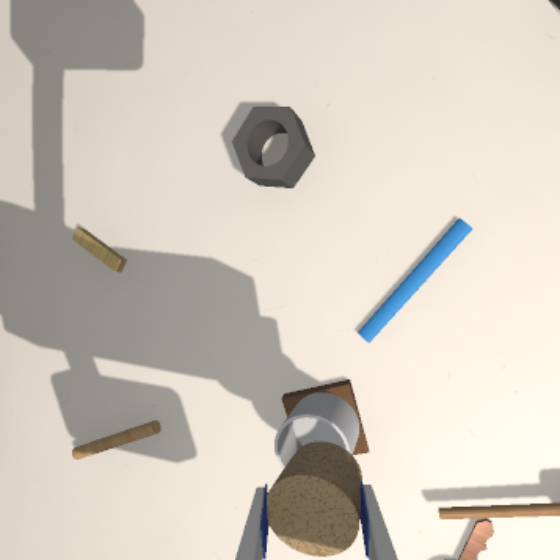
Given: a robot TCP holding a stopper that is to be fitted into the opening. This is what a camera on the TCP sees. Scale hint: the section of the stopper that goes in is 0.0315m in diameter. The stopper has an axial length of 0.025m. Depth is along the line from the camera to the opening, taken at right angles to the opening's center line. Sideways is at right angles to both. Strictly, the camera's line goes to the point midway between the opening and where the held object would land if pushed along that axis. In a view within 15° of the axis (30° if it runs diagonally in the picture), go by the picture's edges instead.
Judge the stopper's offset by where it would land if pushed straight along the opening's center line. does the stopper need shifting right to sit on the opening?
no
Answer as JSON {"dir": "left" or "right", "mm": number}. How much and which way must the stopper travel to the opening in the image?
{"dir": "left", "mm": 9.3}
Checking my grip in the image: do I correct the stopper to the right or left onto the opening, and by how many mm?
Left, 9.3 mm
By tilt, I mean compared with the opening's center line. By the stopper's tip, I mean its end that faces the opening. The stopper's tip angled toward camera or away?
toward
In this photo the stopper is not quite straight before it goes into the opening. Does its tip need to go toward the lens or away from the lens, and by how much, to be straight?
Away from the lens, 4°
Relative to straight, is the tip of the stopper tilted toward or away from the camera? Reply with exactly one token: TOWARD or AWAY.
TOWARD
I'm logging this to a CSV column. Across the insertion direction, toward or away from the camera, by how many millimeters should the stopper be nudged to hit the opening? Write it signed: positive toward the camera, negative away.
-5.5
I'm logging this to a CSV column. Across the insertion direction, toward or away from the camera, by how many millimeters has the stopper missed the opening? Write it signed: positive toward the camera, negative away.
5.5
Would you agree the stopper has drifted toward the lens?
Yes
